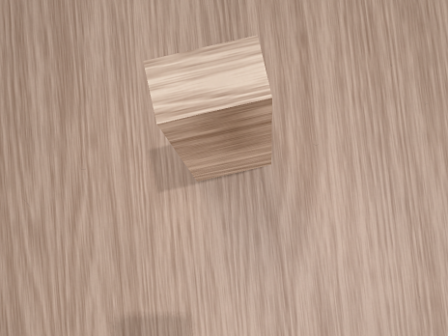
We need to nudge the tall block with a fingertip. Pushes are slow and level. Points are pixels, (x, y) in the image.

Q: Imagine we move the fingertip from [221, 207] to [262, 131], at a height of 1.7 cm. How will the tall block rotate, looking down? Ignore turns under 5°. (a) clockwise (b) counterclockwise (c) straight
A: b
